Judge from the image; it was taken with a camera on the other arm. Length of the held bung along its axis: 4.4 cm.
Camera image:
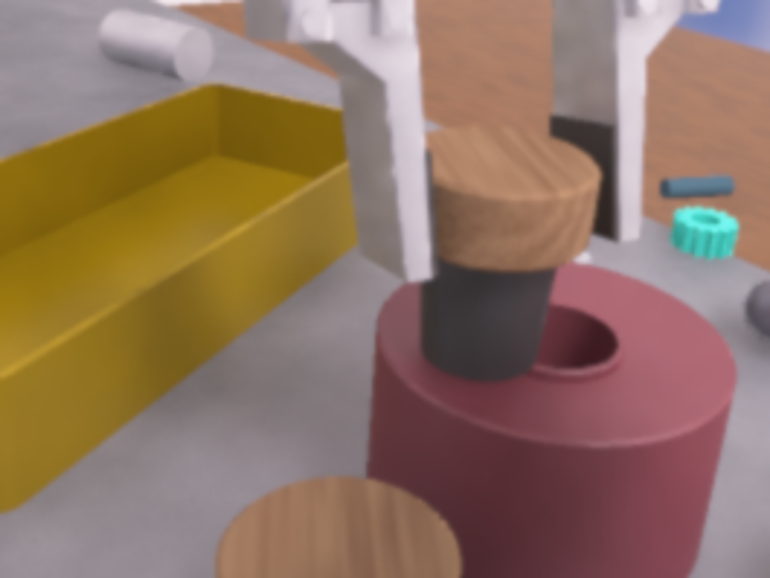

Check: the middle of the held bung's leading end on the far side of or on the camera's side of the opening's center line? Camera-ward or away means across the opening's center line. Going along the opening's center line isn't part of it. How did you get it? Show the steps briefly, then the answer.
Tip at x=478, y=348, opening at x=554, y=334
Gap along the axis ≈ 0.2 mm
Pushed straight in, it lands at x=478, y=349
Its miss has a component of 25.9 px towards the camera
Scale that way ≈ 2.32 px/mm
Offset = 25.9 / 2.32 = 11.2 mm
Final answer: camera's side

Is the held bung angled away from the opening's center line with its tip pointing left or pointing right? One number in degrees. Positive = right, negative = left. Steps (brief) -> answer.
Tip at x=478, y=348
30 mm back along its center line: x=493, y=220
If it were straight, that would be at x=492, y=220
The difference has a component of 1.0 px right
At about 4.94 px/mm, that's 1.0 / 4.94 = 0.2 mm
Its upper end leans asin(0.2 / 30) = 0° that way
Final answer: 0
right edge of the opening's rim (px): x=618, y=343
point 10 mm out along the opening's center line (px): x=560, y=294
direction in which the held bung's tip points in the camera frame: [-0.09, 0.93, 0.36]
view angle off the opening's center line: 61 degrees
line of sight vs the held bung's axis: 59 degrees
